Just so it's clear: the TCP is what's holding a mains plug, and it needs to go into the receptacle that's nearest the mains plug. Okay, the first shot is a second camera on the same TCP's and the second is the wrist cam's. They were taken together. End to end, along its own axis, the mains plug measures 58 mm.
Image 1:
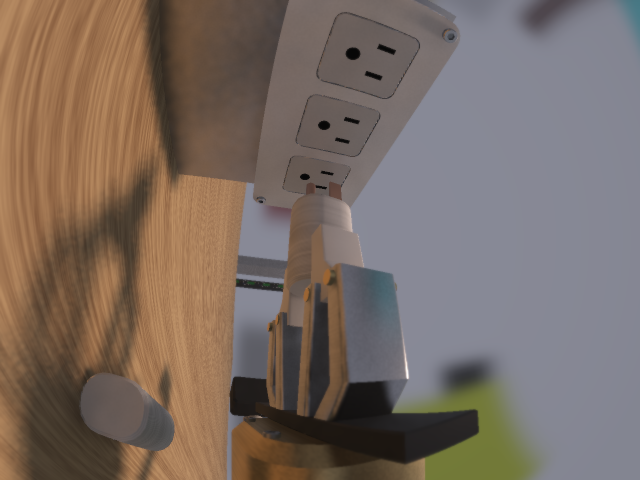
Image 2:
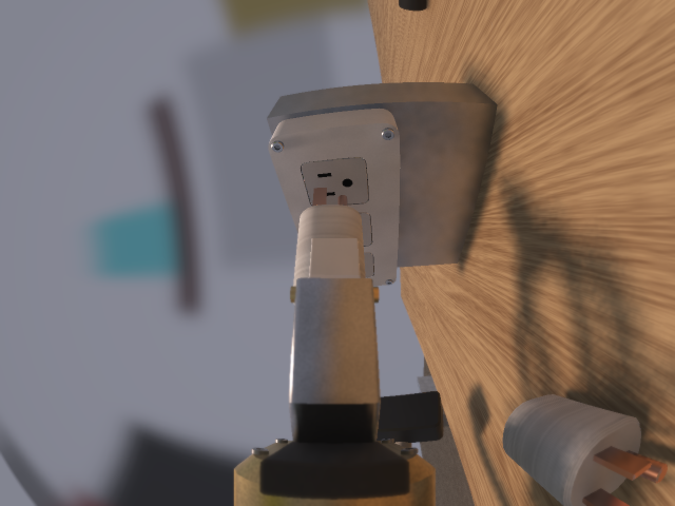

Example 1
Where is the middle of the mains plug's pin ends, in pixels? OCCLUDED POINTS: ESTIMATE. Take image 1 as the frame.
(320, 188)

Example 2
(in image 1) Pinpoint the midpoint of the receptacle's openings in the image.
(315, 178)

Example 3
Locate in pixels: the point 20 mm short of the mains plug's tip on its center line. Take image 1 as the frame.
(321, 217)

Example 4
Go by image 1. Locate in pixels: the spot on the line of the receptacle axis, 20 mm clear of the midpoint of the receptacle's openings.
(314, 207)

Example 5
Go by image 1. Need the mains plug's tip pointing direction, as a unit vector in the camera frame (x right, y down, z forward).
[0.00, -0.84, 0.55]

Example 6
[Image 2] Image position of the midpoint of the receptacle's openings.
(336, 184)

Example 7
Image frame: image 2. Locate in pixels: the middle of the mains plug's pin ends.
(331, 197)

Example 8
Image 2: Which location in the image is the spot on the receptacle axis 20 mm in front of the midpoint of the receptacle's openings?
(334, 209)

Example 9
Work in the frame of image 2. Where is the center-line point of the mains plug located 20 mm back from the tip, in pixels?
(330, 228)

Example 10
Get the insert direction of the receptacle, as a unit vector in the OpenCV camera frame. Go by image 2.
[0.03, -0.79, 0.62]

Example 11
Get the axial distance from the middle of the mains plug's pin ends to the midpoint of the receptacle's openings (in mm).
8 mm

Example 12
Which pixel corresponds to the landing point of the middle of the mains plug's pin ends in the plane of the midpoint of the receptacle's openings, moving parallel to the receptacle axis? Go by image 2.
(331, 187)

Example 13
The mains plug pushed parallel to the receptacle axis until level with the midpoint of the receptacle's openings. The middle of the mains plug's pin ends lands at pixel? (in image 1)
(320, 177)

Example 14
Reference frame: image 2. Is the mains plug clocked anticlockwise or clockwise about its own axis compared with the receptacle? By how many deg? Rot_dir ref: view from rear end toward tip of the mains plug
clockwise, 9 degrees

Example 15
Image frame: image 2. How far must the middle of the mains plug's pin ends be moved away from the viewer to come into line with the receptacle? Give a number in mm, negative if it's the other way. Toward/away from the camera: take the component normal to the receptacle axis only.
-3

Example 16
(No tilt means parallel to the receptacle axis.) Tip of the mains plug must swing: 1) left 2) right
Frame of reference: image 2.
2

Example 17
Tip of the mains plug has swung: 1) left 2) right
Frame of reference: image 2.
1

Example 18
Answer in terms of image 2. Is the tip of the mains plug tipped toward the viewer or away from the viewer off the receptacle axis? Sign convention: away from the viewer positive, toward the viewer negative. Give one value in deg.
-5

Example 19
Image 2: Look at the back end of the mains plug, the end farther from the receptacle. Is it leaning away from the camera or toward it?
Away
